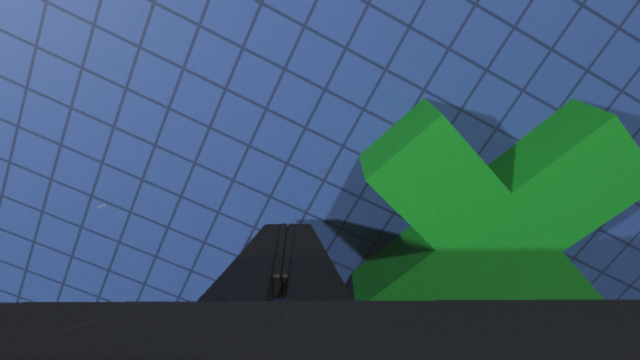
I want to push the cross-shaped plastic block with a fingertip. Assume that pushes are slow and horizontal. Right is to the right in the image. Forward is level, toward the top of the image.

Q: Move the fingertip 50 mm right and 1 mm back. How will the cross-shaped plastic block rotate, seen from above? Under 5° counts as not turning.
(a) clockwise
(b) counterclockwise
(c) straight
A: c
